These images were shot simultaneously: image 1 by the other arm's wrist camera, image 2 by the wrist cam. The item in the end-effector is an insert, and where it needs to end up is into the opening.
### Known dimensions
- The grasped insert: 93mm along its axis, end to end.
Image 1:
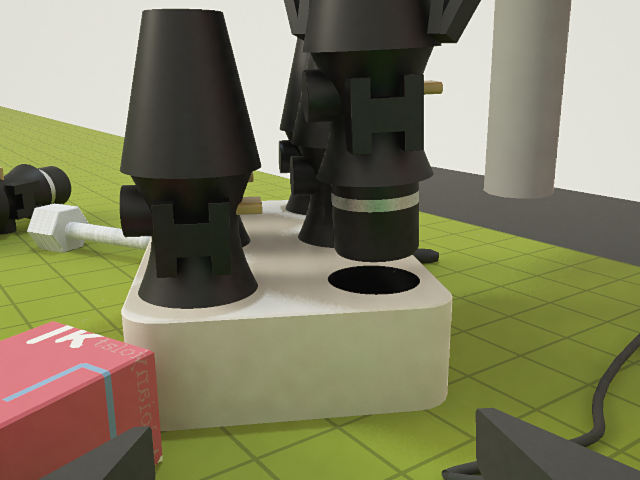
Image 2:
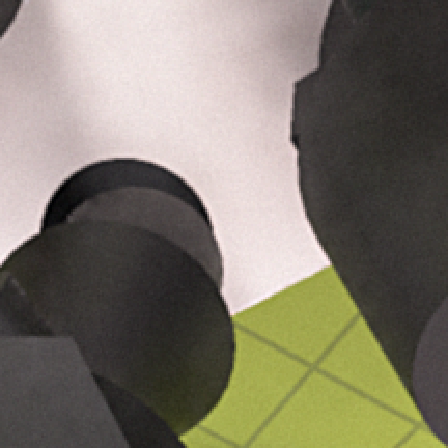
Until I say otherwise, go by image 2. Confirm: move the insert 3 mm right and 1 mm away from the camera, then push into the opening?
Not yet. That move goes the wrong way. Tilt the insert's tail end 3 deg right, pivoting on its leading end. Shift the insert 3 mm left and 1 mm away from the camera. Then push it straight in.
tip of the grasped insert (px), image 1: (376, 249)
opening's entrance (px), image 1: (373, 279)
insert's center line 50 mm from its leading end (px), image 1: (372, 67)
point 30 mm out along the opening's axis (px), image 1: (375, 174)
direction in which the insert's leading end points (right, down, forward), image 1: [0.05, 0.95, 0.30]
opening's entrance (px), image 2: (125, 244)
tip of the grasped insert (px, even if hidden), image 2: (138, 267)
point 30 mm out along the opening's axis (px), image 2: (88, 352)
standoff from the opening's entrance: 8 mm
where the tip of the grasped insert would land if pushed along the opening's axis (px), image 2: (145, 242)
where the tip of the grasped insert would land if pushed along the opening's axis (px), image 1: (375, 275)
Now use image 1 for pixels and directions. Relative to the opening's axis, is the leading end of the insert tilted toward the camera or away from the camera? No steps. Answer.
away
